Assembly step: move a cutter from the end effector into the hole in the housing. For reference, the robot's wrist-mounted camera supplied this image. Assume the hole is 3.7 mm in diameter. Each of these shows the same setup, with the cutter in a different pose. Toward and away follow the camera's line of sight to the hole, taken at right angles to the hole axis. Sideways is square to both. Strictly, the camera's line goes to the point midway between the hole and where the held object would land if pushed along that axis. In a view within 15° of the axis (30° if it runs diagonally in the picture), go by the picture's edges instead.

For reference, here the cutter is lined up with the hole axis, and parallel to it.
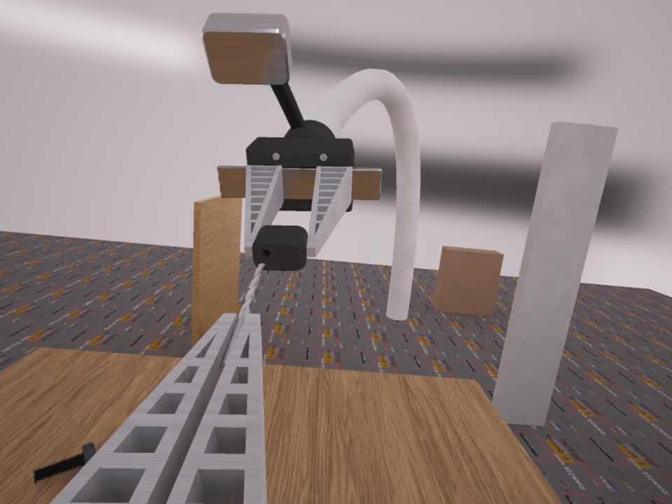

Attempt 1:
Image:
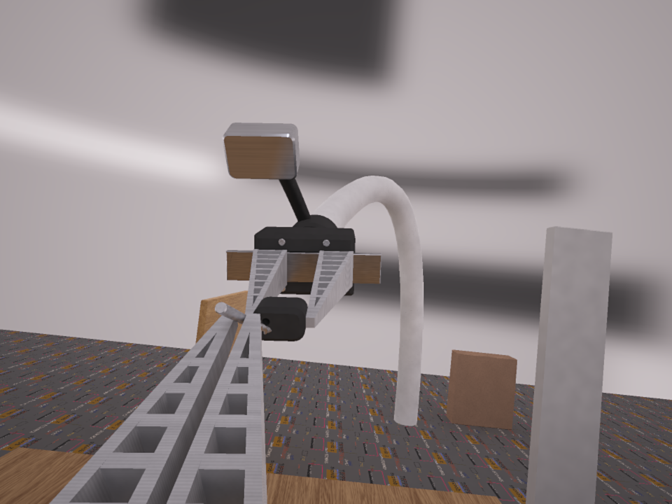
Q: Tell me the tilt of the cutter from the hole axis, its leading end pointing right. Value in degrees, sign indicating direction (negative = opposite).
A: 15
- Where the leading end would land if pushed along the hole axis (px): x=272, y=322

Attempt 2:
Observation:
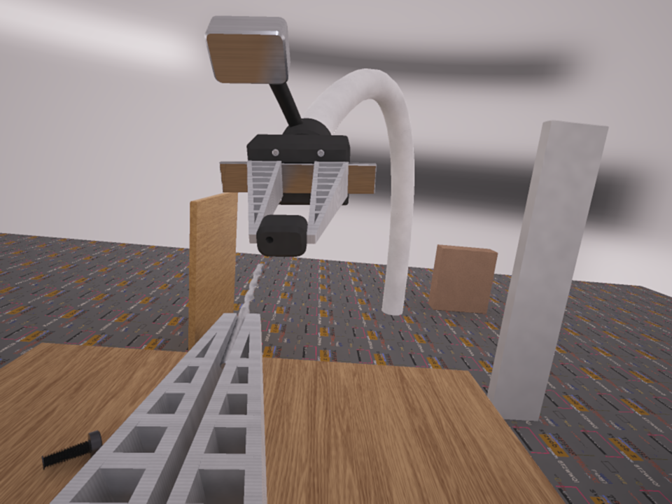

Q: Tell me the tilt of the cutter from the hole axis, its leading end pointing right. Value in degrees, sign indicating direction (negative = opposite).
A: 0
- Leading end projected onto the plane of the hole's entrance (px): x=269, y=239

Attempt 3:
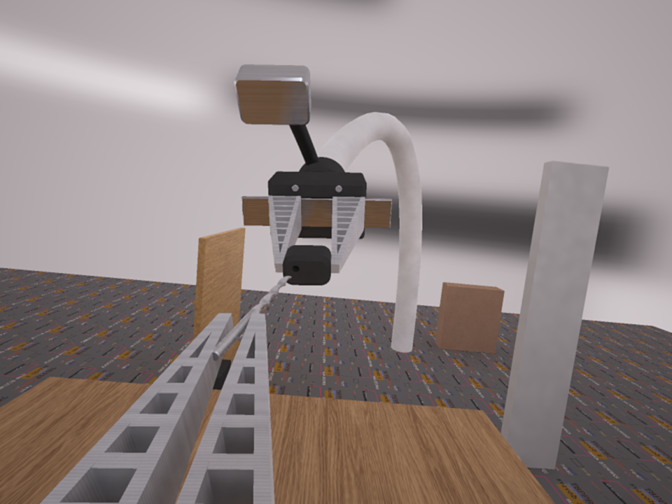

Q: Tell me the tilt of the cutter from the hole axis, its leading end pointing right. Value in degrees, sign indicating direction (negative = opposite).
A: 14
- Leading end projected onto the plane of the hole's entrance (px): x=294, y=254

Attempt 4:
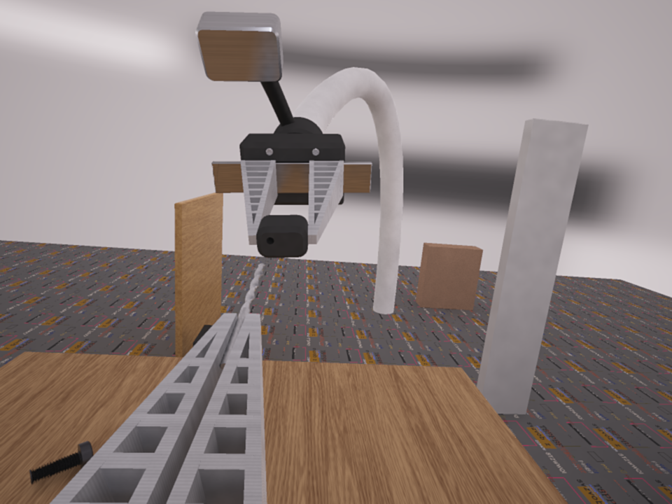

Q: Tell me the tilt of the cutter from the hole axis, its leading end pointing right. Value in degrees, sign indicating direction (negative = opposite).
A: 3
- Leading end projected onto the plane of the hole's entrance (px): x=267, y=243
